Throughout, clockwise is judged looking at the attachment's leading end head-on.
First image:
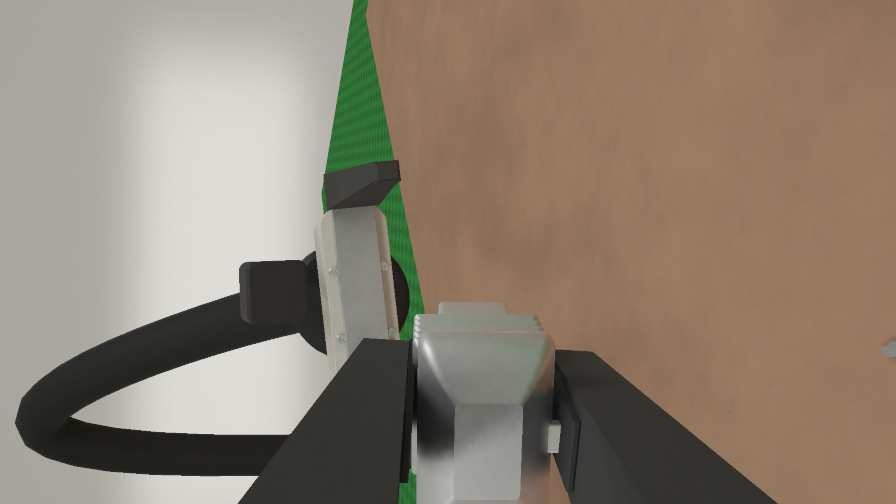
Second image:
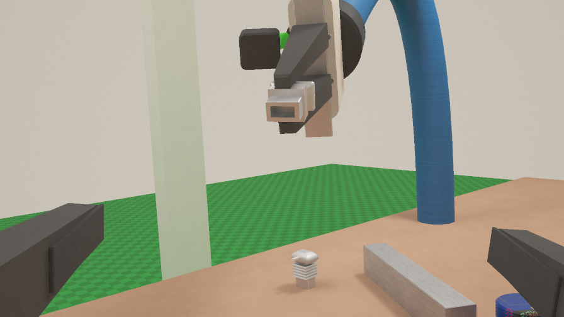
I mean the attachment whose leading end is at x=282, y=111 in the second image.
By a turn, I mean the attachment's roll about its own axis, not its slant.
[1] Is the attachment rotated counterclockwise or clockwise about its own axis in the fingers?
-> clockwise
